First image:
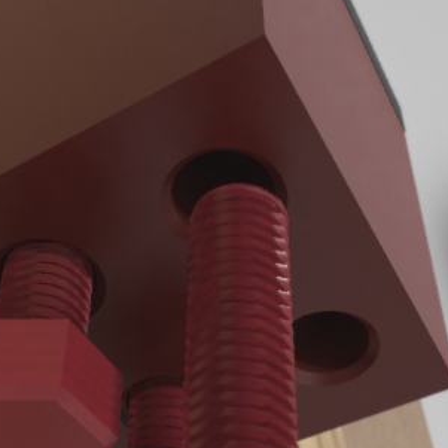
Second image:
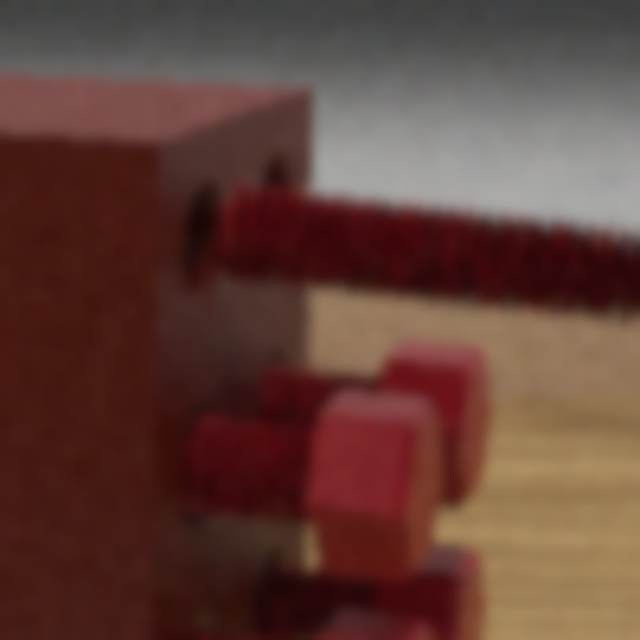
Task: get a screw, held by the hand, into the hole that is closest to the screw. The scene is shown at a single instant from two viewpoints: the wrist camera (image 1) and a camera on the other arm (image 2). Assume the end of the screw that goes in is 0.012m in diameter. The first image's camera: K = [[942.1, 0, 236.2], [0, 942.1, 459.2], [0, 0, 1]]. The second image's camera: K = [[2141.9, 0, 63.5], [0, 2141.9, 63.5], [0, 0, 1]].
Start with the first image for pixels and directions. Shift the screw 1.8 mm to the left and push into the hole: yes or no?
No. Swing the screw's rear end 4° nearer to the camera, pivoting on its tip. Then make that move, and push it straight in.
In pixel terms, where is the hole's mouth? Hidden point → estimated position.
x=223, y=202
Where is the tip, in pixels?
x=239, y=220
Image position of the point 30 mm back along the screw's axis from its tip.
x=239, y=427
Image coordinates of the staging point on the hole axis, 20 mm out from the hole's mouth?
x=225, y=320
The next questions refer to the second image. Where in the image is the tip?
x=233, y=231
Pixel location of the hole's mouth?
x=204, y=243
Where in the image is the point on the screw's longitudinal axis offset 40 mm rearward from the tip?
x=580, y=270
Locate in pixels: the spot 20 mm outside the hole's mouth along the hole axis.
x=370, y=256
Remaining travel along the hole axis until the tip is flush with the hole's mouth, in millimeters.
3.2 mm
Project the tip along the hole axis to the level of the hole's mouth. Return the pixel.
x=207, y=229
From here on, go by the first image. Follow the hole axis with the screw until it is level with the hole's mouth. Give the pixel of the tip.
x=238, y=203
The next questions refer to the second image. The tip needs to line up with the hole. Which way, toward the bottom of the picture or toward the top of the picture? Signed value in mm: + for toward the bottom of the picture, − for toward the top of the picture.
1.7
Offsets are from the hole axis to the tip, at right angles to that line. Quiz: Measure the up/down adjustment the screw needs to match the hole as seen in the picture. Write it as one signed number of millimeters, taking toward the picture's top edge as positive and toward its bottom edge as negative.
-1.7 mm
